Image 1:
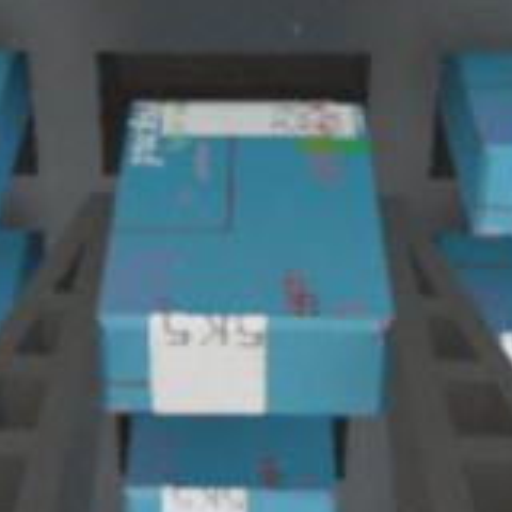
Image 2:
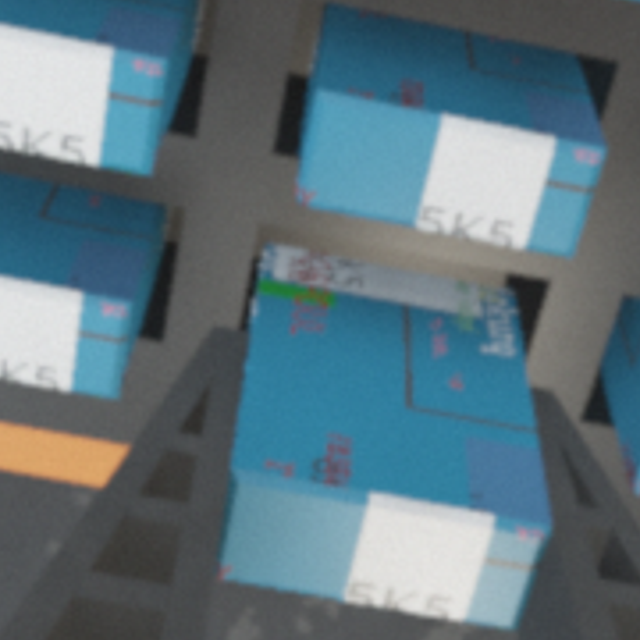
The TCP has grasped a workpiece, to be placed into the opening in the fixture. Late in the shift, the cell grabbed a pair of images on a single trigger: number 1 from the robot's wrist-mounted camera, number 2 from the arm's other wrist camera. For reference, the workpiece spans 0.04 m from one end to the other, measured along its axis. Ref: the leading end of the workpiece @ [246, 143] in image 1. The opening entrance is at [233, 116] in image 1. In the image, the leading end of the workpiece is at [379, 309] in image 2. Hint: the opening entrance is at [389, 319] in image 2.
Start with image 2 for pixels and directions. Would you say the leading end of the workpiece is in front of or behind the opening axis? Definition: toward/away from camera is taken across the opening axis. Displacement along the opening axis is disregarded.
In front

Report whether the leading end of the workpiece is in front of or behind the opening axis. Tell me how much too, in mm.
In front, 2.3 mm

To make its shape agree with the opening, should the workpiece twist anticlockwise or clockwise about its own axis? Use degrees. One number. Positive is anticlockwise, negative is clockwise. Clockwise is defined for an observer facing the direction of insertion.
0

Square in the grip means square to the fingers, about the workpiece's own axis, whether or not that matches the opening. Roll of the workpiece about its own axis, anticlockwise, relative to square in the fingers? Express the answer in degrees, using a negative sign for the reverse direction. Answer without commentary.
0

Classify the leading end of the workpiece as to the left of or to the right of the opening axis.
Left

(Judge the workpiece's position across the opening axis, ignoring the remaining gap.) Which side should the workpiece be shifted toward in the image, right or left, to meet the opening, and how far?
Right, 1.0 mm
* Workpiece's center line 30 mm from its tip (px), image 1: [244, 303]
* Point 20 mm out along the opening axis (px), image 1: [230, 211]
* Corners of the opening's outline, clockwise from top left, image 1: [95, 51], [371, 52], [363, 178], [102, 176]
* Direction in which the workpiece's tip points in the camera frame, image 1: [0.04, -0.54, 0.84]
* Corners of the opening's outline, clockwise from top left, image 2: [258, 222], [552, 279], [512, 409], [233, 356]
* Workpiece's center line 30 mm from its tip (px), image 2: [378, 483]
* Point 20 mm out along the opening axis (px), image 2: [390, 426]
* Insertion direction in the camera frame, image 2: [0.04, -0.53, 0.85]
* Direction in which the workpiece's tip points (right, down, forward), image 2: [0.04, -0.53, 0.85]
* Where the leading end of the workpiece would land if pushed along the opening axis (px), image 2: [379, 298]
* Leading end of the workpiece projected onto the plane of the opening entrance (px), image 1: [246, 133]

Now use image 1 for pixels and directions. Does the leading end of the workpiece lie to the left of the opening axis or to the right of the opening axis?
Right
